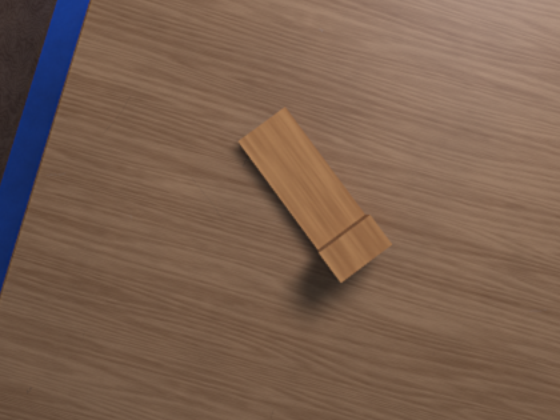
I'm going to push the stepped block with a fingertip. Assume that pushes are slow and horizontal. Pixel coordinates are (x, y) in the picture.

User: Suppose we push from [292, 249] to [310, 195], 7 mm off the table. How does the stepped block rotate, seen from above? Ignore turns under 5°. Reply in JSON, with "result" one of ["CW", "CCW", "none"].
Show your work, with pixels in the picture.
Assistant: In the picture, it goes mostly up.
The center of mass is at [328, 214].
The push's line passes left of the center of mass.
Pushing up, left of the center of mass, turns it clockwise.
Answer: {"result": "CW"}
